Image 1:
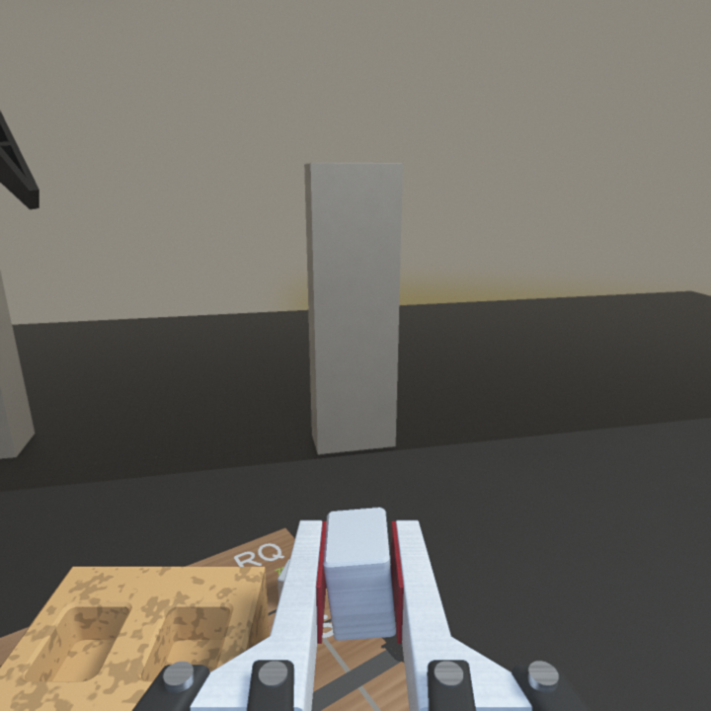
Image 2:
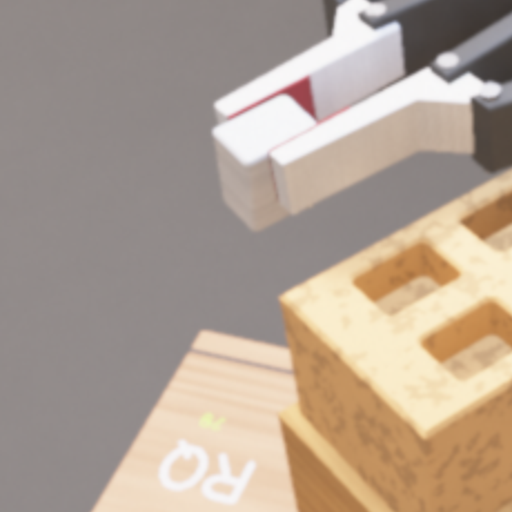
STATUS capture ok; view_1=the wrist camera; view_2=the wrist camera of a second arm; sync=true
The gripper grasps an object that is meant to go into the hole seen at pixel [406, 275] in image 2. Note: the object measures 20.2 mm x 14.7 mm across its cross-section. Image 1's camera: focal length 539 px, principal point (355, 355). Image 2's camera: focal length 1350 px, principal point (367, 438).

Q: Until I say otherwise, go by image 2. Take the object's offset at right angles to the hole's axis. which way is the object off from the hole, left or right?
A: left
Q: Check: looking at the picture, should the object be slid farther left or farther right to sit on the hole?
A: Farther right
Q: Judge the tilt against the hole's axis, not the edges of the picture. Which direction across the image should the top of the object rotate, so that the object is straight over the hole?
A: Left
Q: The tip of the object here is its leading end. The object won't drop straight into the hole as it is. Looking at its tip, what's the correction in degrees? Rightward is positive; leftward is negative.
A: +3°
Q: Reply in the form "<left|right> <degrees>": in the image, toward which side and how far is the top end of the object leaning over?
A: right 3
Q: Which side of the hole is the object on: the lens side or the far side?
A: the far side
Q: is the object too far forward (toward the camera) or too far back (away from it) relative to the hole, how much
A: too far back, 31.3 mm
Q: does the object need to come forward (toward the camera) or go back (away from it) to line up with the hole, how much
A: forward, 31.3 mm
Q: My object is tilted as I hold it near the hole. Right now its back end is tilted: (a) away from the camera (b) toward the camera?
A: b
